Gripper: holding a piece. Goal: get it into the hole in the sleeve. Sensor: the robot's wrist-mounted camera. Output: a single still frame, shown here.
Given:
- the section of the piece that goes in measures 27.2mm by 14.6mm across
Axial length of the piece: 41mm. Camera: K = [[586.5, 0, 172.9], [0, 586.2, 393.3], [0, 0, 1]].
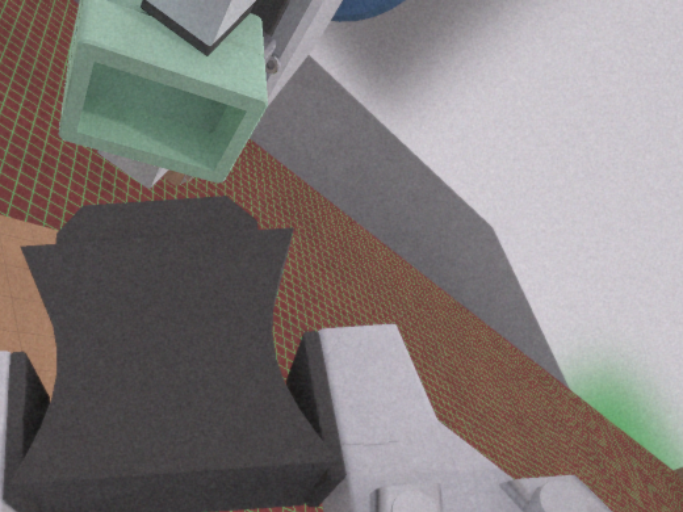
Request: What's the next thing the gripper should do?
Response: Swing the piece's rear end 5° left, pivoting on its tip. Roll it 21° clockwise, as seen from its rear end. Move the piece 5.9 mm farther from the camera. Then guide it straight in.
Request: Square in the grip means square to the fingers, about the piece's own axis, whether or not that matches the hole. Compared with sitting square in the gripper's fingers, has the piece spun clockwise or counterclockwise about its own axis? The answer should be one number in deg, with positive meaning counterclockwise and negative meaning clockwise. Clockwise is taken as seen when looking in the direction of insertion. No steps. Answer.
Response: 0
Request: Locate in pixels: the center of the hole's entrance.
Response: (160, 121)
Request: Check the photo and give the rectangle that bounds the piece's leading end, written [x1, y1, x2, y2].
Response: [82, 195, 226, 253]
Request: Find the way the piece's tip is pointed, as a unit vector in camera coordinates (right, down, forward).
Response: [-0.07, -0.91, 0.40]
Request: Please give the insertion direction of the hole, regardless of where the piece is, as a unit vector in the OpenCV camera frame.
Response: [0.01, -0.91, 0.42]
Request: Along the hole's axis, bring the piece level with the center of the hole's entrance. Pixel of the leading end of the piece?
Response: (161, 92)
